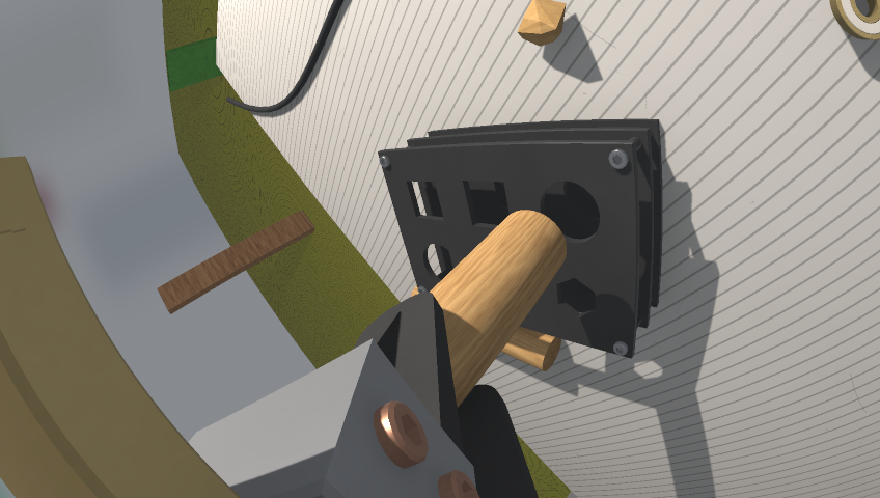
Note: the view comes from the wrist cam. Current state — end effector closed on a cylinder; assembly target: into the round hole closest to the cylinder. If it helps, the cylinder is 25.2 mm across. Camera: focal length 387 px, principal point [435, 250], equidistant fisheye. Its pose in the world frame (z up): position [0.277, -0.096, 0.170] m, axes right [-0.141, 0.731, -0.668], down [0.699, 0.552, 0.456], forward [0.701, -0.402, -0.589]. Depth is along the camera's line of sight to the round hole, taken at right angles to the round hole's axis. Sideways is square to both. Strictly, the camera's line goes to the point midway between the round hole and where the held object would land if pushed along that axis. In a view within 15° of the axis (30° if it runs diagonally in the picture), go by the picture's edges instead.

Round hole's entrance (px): [569, 212]
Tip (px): [532, 242]
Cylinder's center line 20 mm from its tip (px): [505, 275]
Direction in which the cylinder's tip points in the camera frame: [0.59, -0.51, 0.62]
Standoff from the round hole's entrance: 25.4 mm
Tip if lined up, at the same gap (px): [537, 241]
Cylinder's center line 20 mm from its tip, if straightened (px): [500, 271]
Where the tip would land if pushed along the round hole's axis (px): [564, 214]
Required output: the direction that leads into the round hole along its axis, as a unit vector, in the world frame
[0.00, 0.00, -1.00]
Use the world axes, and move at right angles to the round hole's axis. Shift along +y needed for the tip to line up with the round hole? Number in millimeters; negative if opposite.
1.5
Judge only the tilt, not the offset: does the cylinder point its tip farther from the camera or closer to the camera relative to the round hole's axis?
Farther
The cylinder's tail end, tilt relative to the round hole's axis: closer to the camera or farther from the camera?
Closer
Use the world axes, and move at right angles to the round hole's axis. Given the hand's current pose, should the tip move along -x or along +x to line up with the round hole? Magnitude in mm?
1.7 mm -x
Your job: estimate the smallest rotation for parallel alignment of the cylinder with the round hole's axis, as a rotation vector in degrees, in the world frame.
[6, 0, 0]
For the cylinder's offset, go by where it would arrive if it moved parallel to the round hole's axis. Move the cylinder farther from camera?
No
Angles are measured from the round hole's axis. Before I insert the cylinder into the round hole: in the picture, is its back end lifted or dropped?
Dropped
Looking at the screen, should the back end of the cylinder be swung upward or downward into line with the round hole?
upward
